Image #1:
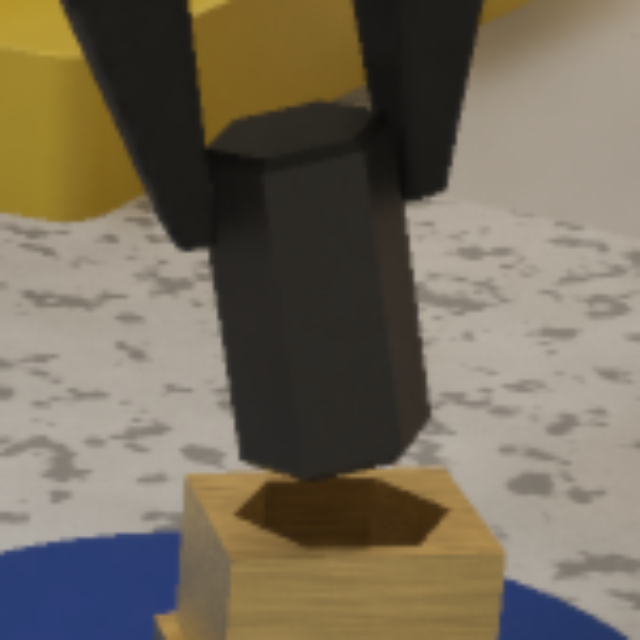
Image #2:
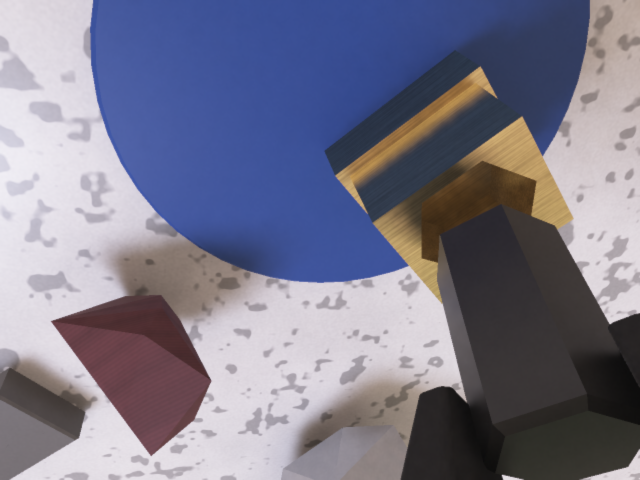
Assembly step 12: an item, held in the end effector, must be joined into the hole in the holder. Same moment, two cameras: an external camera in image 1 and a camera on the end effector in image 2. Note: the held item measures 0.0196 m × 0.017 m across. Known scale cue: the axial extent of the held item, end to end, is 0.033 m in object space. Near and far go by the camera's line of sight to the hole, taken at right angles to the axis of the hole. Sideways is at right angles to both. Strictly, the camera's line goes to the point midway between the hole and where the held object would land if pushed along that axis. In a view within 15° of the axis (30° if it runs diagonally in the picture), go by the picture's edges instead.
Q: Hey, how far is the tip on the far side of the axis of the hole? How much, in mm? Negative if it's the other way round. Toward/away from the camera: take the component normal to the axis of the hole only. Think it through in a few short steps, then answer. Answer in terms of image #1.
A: Image #1: tip at (337, 448), hole at (341, 512)
Image #2: tip at (491, 249), hole at (477, 220)
Let g be the gap along the axis, d the offset away from image #1's camera, and s the offset to the right in image #1
s ≈ -1.0 mm
In image #1 it looks 6.3 mm out along the axis: 0.94 g + 0.35 d = 6.3
In image #2 it looks 4.9 mm out along the axis: 0.67 g - 0.71 d + 0.23 s = 4.9
Solving: g = 7.0 mm, d = -0.7 mm
Answer: -0.7

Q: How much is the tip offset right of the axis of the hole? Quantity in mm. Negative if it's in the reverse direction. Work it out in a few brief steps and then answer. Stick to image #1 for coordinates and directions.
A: Tip at (337, 448), hole at (341, 512)
Gap along the axis ≈ 7.0 mm
Pushed straight in, it lands at (331, 513)
Its miss has a component of 9.6 px left
Scale that way ≈ 9.98 px/mm
Offset = 9.6 / 9.98 = 1.0 mm
Answer: -1.0

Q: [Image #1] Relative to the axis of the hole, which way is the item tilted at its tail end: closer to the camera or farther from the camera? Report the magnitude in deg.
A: closer, 2 degrees

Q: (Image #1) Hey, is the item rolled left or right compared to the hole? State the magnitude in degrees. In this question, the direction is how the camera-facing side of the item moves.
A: 0 degrees
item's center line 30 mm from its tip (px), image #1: (296, 159)
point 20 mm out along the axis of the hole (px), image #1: (357, 321)
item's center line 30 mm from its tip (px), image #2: (559, 426)
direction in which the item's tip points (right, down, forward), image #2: [0.00, -0.66, 0.76]
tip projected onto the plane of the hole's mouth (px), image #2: (472, 225)
